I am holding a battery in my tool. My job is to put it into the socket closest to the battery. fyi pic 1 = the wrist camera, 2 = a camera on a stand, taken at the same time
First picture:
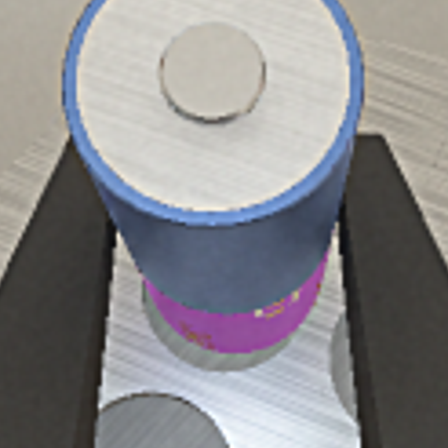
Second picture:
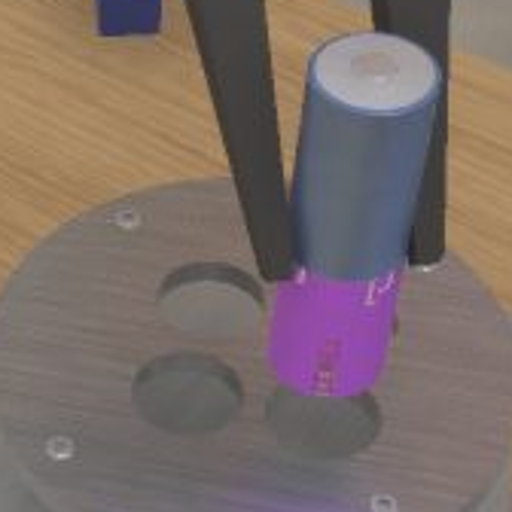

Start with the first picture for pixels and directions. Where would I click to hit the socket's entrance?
(225, 285)
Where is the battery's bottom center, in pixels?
(234, 262)
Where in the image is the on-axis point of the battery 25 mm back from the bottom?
(229, 216)
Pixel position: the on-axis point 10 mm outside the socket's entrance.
(225, 272)
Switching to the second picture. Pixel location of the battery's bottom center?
(324, 357)
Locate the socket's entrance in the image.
(323, 415)
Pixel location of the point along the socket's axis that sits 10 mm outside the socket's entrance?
(327, 381)
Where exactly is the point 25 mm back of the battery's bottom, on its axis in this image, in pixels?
(341, 263)
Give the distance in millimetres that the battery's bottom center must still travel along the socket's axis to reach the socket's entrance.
17 mm
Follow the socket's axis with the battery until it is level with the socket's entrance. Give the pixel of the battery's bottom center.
(317, 416)
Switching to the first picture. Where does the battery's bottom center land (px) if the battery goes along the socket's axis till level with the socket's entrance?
(234, 285)
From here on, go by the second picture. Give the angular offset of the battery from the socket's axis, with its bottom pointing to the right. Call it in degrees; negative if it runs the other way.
-1.5
